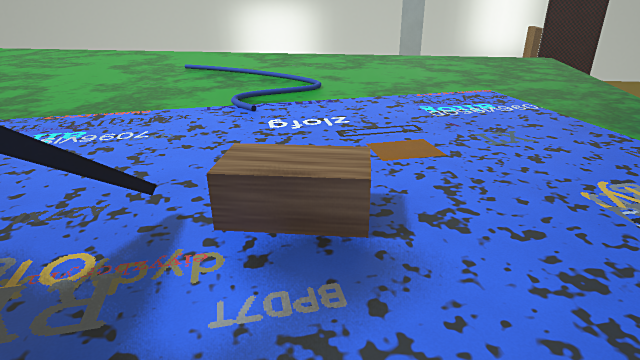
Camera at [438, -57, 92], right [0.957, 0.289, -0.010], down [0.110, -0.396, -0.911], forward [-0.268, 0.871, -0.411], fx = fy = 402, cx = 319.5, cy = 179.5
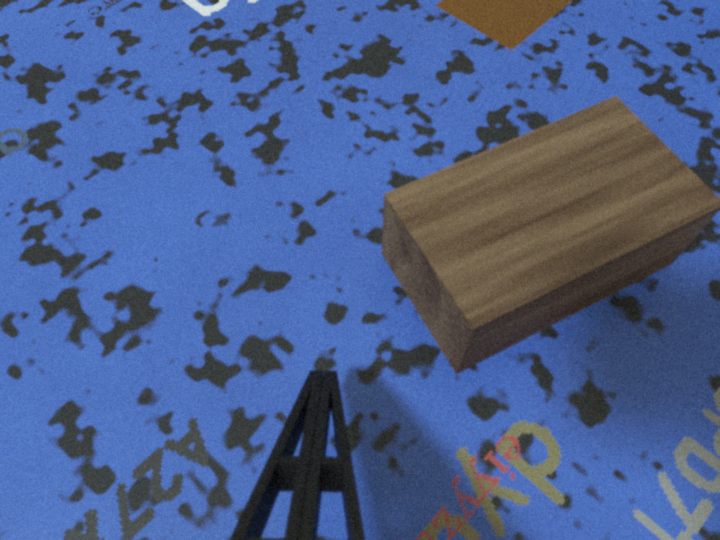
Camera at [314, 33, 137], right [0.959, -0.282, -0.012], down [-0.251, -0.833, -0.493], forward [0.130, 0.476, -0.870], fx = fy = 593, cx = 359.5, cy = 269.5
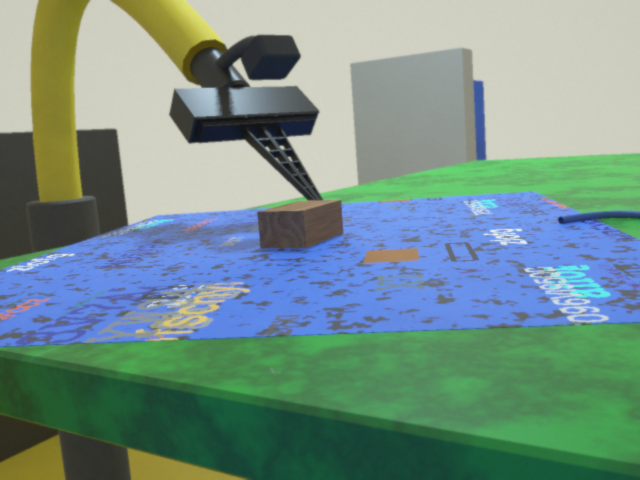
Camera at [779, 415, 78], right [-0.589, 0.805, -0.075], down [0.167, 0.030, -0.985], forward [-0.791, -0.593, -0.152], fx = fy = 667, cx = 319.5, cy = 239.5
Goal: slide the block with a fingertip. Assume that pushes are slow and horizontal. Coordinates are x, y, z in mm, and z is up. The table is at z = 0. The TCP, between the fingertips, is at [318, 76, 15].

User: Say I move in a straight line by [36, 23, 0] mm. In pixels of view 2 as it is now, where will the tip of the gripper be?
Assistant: [443, 251]

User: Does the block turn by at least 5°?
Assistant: Yes
